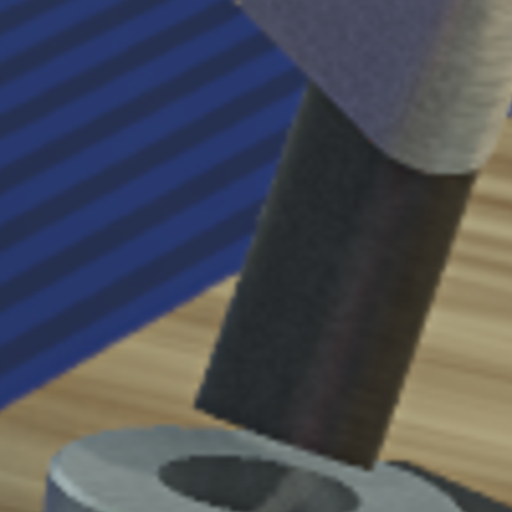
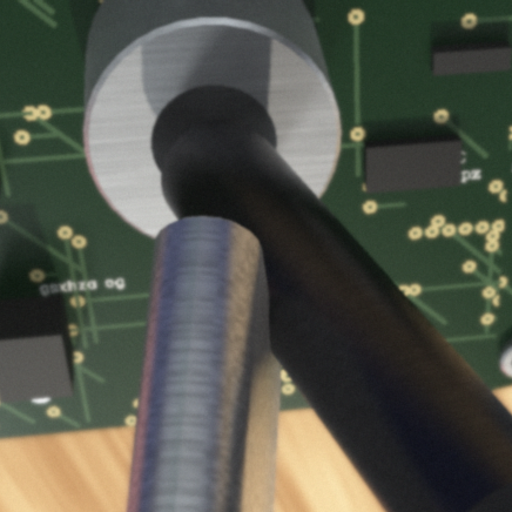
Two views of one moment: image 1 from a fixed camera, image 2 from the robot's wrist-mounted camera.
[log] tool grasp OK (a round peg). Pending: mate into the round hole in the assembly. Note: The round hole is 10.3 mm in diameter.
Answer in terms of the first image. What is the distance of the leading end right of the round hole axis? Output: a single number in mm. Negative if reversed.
0.8
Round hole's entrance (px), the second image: x=214, y=143
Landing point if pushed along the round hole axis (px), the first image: x=274, y=494
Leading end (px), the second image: x=217, y=174
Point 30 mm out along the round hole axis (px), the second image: x=241, y=363
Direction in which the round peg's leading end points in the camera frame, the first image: [-0.33, 0.94, 0.01]
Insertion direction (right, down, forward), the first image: [-0.15, 0.96, 0.23]
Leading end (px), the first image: x=283, y=439
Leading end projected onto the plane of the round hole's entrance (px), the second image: x=215, y=156
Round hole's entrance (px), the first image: x=259, y=487

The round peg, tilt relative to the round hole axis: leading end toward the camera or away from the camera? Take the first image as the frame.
Toward

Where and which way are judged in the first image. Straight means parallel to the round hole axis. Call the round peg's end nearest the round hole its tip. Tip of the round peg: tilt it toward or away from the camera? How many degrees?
Away, 12.7°
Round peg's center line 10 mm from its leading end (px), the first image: x=350, y=248

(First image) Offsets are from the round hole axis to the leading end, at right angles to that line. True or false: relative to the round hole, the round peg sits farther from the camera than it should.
False
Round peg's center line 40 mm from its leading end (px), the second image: x=446, y=460

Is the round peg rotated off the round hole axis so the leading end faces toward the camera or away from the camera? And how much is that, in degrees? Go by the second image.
Away, 1.1°
